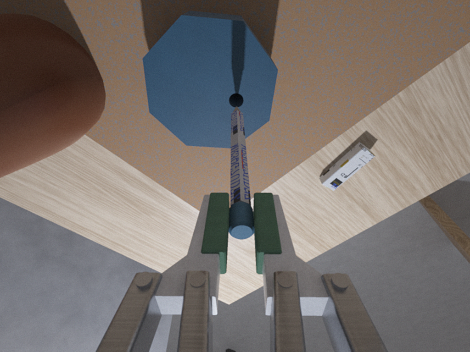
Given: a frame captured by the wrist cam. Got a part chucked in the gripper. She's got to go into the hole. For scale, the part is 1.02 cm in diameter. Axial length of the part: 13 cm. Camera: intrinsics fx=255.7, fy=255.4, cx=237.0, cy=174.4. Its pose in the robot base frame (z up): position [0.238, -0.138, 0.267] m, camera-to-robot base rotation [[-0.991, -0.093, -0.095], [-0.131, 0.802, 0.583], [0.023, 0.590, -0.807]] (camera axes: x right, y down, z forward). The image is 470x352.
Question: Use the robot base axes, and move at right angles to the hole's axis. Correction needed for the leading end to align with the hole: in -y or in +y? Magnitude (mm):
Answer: 4 mm -y

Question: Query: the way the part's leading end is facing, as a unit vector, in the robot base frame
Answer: [0.00, 0.00, -1.00]

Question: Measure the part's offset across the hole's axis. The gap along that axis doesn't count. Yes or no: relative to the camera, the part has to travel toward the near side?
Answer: Yes

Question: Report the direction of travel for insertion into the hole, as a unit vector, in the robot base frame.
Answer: [0.00, 0.00, -1.00]

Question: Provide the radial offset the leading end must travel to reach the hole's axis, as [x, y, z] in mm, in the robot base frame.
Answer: [0.7, -3.6, 0.0]

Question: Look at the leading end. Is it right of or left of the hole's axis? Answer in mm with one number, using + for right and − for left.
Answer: 0

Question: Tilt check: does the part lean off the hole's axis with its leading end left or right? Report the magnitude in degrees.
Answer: 0°

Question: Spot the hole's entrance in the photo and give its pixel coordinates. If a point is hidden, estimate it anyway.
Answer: [236, 100]

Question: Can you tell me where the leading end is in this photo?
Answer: [236, 106]

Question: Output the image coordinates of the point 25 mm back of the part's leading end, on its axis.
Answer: [237, 119]

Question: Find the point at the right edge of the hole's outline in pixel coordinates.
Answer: [243, 100]

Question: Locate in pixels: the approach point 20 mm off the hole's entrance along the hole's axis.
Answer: [236, 110]

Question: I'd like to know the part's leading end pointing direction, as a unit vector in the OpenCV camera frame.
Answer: [-0.02, -0.59, 0.81]

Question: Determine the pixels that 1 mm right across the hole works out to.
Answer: 1.3

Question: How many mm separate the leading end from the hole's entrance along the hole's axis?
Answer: 4 mm

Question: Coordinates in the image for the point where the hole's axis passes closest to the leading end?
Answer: [236, 102]

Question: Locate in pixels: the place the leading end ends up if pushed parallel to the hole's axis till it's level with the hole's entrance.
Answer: [236, 104]

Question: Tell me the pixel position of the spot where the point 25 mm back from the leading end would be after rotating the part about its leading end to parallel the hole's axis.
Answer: [237, 119]
